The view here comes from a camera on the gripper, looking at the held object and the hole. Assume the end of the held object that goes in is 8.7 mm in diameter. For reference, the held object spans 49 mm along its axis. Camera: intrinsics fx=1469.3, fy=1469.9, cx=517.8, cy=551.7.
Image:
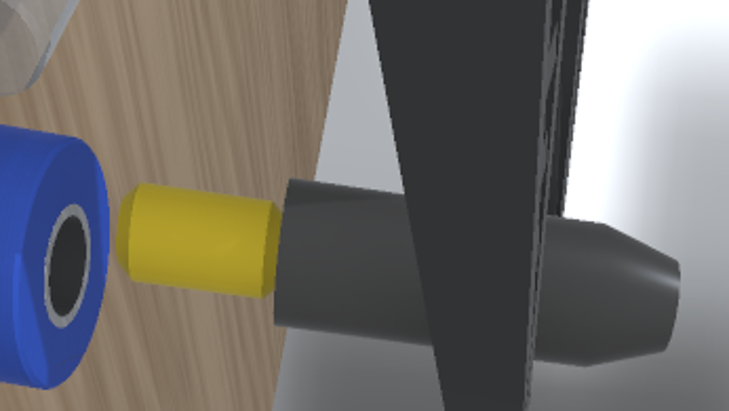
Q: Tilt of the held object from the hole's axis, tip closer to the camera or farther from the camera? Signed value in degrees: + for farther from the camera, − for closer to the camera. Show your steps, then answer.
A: If it were straight, the held object would be seen about 72° from end-on
It's seen about 81° from end-on
Its tail end leans 81 - 72 = 9° farther from the camera, so its tip points closer to the camera
So: -9

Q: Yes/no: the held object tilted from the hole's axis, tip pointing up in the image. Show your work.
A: Tip at [122, 230]
30 mm back along its center line: [460, 277]
If it were straight, that would be at [458, 288]
The difference has a component of 12.1 px up in the image
At about 11.42 px/mm, that's 12.1 / 11.42 = 1.1 mm
Its tail end leans asin(1.1 / 30) = 2° that way, so its tip points down in the image
So: no

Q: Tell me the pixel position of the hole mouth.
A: [67, 266]

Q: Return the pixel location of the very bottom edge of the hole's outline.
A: [61, 316]

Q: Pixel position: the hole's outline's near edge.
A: [49, 263]

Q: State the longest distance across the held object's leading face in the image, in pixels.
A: 70 px

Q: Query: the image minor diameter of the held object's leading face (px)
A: 12 px

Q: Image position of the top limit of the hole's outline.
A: [74, 215]

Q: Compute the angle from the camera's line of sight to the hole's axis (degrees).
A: 70°

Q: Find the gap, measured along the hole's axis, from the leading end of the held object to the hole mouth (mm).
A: 4.9 mm

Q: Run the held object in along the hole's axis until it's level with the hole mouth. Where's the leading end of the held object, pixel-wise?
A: [68, 220]
